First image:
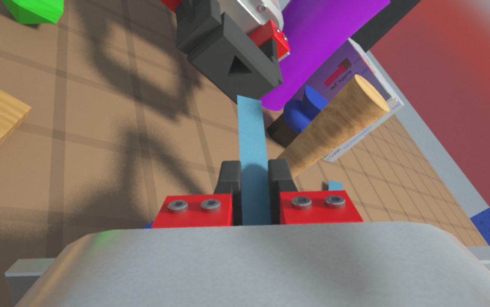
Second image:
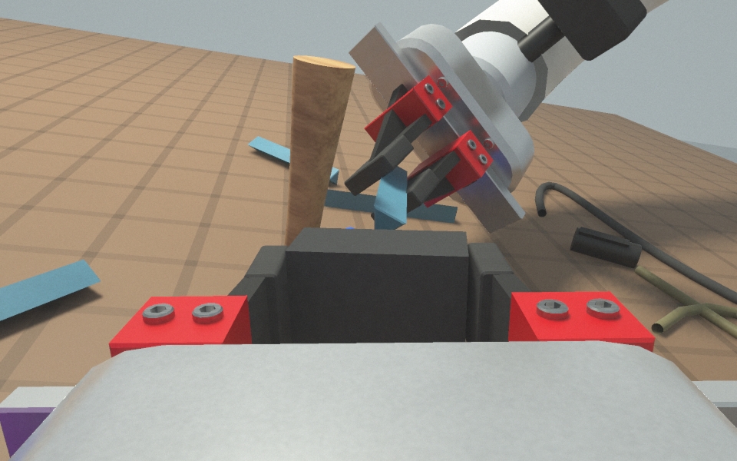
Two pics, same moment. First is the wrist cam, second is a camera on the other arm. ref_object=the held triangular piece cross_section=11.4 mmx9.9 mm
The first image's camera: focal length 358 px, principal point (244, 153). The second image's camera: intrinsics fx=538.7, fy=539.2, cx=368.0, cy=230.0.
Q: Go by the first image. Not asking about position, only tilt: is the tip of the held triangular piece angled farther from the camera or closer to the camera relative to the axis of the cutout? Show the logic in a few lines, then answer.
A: If it were straight, the held triangular piece would be seen about 38° from end-on
It's seen about 42° from end-on
Its tail end leans 42 - 38 = 4° farther from the camera, so its tip points closer to the camera
Answer: Closer
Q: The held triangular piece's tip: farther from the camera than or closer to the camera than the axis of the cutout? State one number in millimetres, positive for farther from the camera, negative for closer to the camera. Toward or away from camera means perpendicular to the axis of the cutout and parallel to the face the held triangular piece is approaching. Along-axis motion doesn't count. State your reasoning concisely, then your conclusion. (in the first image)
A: The first image: tip at (246, 102), cutout at (238, 68)
The second image: tip at (384, 223), cutout at (390, 257)
Let g be the gap along the axis, d the offset away from the first image's camera, and s the offset to the right in the first image
s ≈ 3.8 mm
In the first image it looks 15.0 mm out along the axis: 0.54 g + 0.84 d - 0.02 s = 15.0
In the second image it looks 9.5 mm out along the axis: 0.37 g - 0.76 d + 0.53 s = 9.5
Solving: g = 24.6 mm, d = 2.1 mm
Answer: 2.1
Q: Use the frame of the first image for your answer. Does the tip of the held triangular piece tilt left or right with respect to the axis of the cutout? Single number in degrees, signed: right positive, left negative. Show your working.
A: Tip at (246, 102)
50 mm back along its center line: (252, 195)
If it were straight, that would be at (249, 190)
The difference has a component of 3.7 px right
At about 2.79 px/mm, that's 3.7 / 2.79 = 1.3 mm
Its tail end leans asin(1.3 / 50) = 1° that way, so its tip points left
Answer: -1
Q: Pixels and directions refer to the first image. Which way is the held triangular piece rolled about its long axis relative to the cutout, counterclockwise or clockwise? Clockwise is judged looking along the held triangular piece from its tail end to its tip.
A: Counterclockwise
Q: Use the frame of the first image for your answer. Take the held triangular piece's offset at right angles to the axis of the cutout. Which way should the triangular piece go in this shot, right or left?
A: It should go left.
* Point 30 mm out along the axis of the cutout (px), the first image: (238, 106)
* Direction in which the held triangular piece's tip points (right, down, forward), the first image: [-0.04, -0.76, 0.65]
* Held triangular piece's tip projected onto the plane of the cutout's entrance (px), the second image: (374, 251)
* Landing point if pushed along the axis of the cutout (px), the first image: (245, 72)
